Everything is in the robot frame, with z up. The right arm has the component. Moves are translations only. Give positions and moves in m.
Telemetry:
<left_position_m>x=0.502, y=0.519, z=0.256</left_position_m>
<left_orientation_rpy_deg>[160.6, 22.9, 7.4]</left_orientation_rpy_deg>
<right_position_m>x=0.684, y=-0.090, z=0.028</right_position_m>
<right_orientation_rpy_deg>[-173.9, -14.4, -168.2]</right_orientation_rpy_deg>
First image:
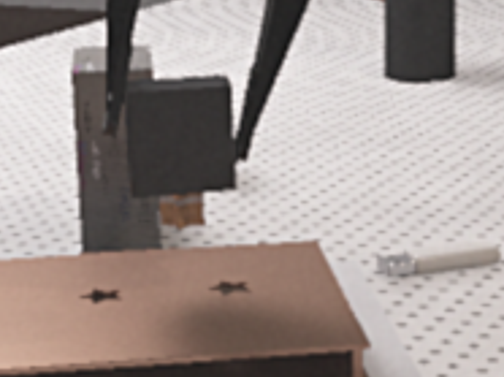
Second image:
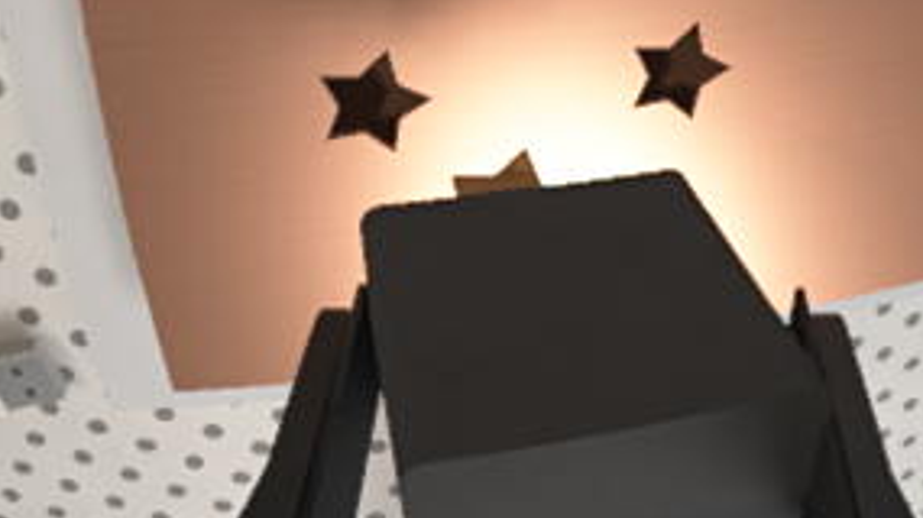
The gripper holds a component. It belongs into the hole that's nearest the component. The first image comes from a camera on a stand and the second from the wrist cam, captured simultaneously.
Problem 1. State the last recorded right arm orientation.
[-173.9, -14.4, -168.2]
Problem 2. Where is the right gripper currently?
x=0.684, y=-0.090, z=0.028
